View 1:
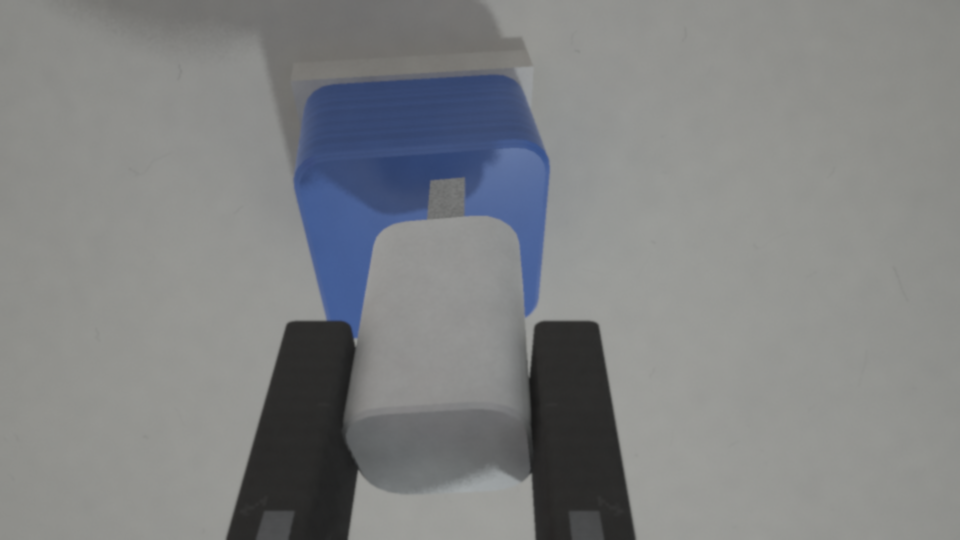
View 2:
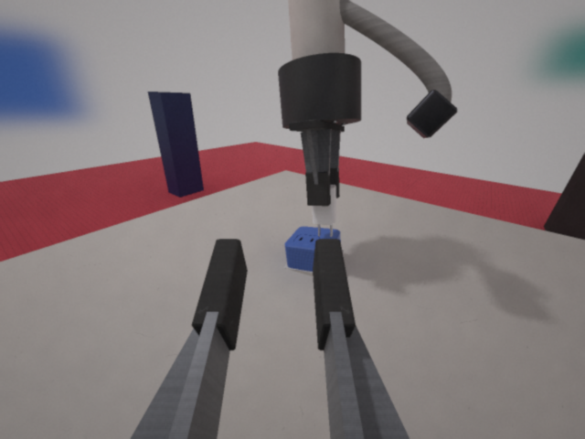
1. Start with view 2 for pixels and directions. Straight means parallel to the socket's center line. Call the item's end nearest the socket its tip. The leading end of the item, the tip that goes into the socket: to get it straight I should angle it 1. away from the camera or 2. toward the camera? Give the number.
1

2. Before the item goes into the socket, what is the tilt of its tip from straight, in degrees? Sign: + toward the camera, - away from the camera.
+7.4°

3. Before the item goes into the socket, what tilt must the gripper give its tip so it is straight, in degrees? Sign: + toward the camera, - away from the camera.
-7.4°

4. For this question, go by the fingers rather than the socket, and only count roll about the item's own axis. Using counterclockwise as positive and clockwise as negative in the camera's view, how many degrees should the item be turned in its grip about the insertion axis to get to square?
-6.2°

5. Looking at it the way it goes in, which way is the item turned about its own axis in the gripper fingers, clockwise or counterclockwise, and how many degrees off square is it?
6.2° counterclockwise

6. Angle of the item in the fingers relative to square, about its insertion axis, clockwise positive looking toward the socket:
-6.2°

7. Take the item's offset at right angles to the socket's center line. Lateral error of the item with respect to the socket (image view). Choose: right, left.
Right

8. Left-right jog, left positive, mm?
21 mm

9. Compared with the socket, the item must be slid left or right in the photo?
Left

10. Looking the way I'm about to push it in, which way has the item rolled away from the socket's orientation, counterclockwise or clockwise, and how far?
Counterclockwise, 6.2°.

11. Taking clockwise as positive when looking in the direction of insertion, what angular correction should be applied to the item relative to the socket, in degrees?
6.2°

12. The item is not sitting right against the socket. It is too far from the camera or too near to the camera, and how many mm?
Too near to the camera, by 5 mm.

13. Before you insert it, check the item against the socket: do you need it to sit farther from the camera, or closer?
Farther
